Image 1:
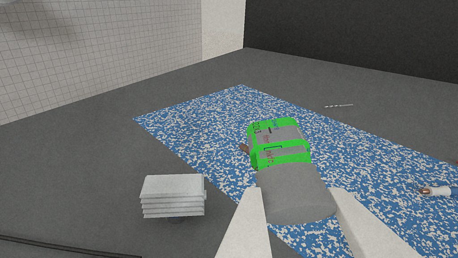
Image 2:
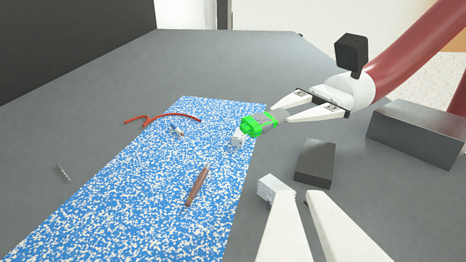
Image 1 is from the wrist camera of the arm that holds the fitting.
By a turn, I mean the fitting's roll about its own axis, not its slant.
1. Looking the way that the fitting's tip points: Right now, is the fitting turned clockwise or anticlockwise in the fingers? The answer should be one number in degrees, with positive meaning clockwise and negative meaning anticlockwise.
-9.9
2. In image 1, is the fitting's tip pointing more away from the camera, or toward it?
away
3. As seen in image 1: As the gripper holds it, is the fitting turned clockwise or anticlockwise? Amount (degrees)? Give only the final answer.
9.9° anticlockwise
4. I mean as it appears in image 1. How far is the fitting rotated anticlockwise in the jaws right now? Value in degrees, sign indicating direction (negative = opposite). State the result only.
9.9
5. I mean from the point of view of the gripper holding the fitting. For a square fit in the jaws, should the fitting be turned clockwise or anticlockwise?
clockwise
